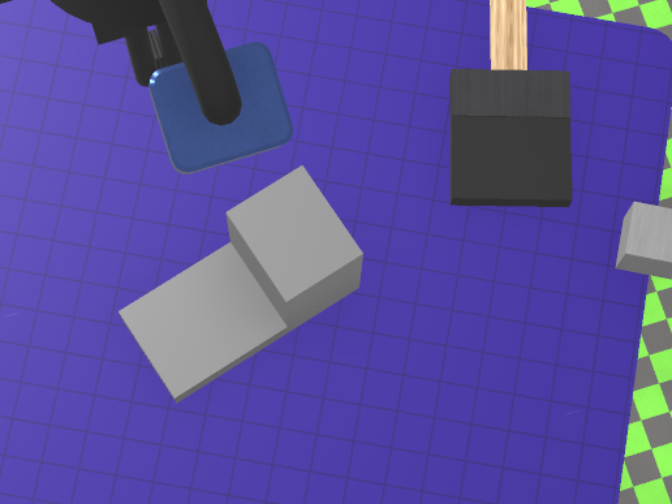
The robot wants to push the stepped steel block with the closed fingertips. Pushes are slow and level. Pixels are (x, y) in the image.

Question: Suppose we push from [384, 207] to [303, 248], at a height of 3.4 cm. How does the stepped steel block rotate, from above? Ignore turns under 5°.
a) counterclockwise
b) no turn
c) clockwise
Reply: b

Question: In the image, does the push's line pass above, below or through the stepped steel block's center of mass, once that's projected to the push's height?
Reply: Through it

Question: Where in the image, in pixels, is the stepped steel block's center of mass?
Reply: [272, 268]

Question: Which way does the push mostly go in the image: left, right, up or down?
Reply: left
